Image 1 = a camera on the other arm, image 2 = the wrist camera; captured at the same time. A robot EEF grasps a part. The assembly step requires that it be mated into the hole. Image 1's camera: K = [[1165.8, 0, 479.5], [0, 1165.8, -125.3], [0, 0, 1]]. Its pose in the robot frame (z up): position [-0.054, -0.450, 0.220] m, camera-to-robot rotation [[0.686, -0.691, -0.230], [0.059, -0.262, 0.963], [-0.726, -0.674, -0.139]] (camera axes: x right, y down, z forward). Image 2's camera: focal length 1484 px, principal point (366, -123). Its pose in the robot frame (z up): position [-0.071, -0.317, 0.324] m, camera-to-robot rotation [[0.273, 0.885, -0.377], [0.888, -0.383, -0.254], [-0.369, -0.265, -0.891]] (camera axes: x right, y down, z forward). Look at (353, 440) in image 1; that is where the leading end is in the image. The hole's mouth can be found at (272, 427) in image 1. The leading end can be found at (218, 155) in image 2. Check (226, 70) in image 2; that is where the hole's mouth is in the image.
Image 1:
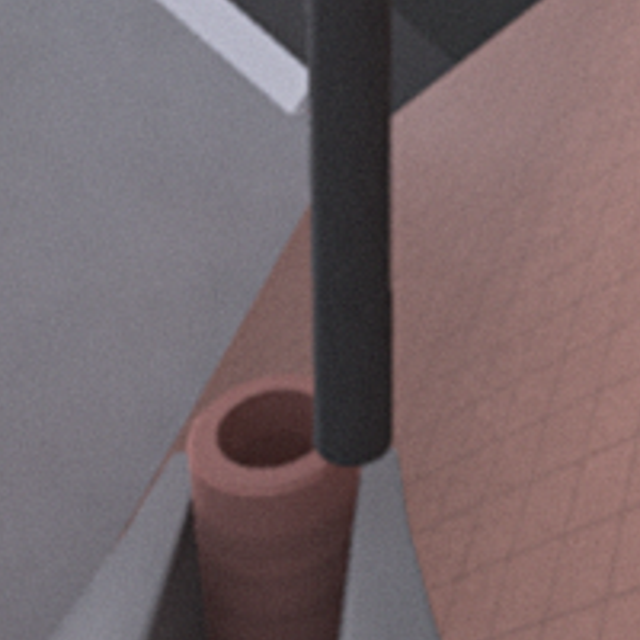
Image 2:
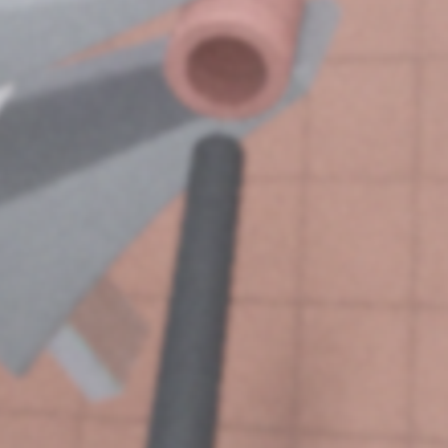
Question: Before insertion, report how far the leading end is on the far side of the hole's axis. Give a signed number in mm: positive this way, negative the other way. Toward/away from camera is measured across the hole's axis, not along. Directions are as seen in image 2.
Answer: 8.3

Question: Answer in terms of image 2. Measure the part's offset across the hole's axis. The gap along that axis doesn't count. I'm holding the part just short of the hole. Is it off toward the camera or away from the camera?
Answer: It's off away from the camera.

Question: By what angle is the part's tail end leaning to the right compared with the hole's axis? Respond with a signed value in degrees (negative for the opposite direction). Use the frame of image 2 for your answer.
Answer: 4

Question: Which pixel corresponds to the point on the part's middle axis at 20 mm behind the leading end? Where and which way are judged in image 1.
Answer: (351, 181)

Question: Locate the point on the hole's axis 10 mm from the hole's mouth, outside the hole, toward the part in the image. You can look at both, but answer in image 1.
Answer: (263, 314)

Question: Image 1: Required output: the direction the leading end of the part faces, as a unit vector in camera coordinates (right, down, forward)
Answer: [-0.01, 0.98, 0.20]

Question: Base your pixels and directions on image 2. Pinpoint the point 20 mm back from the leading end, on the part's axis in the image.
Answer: (200, 290)

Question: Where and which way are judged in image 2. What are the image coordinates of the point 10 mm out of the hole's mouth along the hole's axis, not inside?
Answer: (210, 129)

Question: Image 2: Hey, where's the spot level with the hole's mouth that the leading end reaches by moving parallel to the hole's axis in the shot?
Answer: (223, 138)

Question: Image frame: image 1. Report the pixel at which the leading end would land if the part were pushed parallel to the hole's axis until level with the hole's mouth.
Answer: (356, 473)

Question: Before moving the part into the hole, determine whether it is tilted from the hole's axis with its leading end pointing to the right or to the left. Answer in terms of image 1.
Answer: Left

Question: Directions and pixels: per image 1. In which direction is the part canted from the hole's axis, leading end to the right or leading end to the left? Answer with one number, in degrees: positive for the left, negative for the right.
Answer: 3
